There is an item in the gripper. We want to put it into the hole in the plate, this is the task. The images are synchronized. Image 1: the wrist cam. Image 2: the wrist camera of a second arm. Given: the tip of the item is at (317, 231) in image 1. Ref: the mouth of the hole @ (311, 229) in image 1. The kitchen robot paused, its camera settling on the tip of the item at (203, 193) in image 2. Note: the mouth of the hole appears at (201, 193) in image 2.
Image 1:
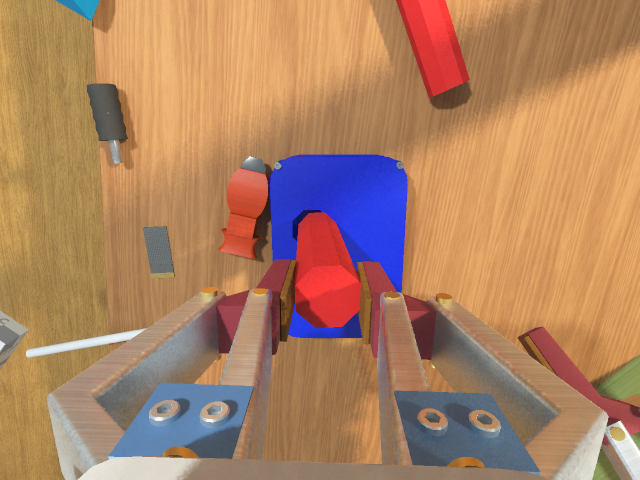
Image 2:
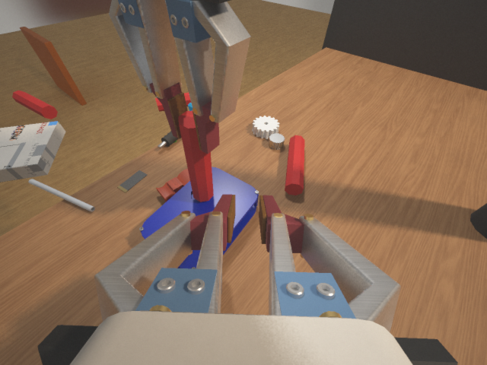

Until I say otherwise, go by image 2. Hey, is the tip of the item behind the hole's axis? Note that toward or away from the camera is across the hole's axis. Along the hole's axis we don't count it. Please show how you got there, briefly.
Image 2: tip at (203, 193), hole at (201, 193)
Image 1: tip at (317, 231), hole at (311, 229)
Let g be the gap along the axis, d the offset away from image 2's camera, and s the offset to the right in image 2
s ≈ 2.2 mm
In image 2 it looks 0.2 mm out along the axis: 0.62 g + 0.79 d - 0.01 s = 0.2
In image 1 it looks 3.6 mm across the axis (right is positive): -0.86 d + 0.5 s = 3.6
Solving: g = 4.1 mm, d = -2.9 mm
Final answer: No
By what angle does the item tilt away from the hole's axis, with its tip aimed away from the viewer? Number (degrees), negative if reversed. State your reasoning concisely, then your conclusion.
Tip at (203, 193)
50 mm back along its center line: (199, 164)
If it were straight, that would be at (196, 163)
The difference has a component of 1.4 px toward the viewer
At about 0.7 px/mm, that's 1.4 / 0.7 = 2.0 mm
Its rear end leans asin(2.0 / 50) = 2° that way, so its tip points away from the viewer
Final answer: 2
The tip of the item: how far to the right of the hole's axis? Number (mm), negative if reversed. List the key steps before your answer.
Tip at (203, 193), hole at (201, 193)
Gap along the axis ≈ 4.0 mm
Pushed straight in, it lands at (203, 195)
Its miss has a component of 1.9 px to the right
Scale that way ≈ 0.85 px/mm
Offset = 1.9 / 0.85 = 2.2 mm
Final answer: 2.2
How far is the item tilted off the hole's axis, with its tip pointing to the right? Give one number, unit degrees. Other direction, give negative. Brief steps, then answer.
Tip at (203, 193)
50 mm back along its center line: (199, 164)
If it were straight, that would be at (196, 163)
The difference has a component of 2.1 px to the right
At about 1.02 px/mm, that's 2.1 / 1.02 = 2.1 mm
Its rear end leans asin(2.1 / 50) = 2° that way, so its tip points to the left
Final answer: -2
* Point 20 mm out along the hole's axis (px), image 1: (310, 237)
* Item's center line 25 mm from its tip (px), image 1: (319, 241)
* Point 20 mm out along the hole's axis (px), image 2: (199, 183)
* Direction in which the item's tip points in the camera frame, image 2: [-0.07, 0.62, 0.78]
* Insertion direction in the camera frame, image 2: [-0.01, 0.64, 0.76]
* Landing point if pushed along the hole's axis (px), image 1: (317, 229)
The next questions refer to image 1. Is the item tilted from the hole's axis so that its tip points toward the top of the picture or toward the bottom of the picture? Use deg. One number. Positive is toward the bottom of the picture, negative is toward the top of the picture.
0
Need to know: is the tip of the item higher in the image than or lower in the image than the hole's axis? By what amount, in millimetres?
0.1 mm lower
